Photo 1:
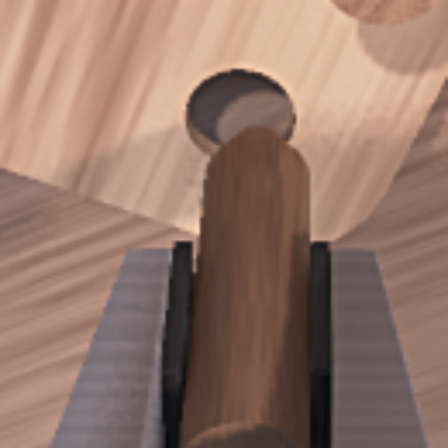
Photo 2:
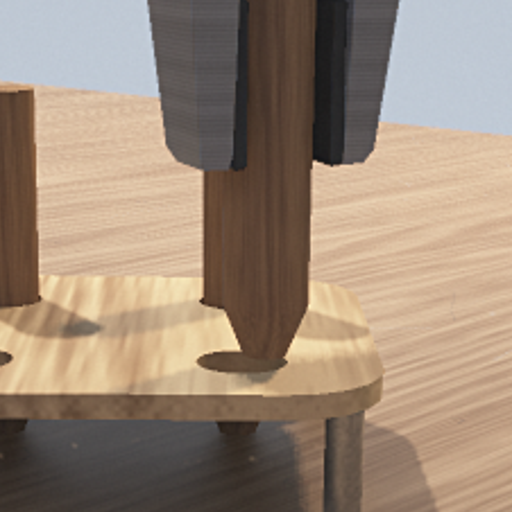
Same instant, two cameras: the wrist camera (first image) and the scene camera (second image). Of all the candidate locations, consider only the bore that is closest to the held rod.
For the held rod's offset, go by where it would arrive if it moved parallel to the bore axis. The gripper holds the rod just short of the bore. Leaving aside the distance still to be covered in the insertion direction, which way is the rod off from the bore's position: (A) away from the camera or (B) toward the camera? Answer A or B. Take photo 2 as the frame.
B
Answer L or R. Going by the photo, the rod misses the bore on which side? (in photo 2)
R
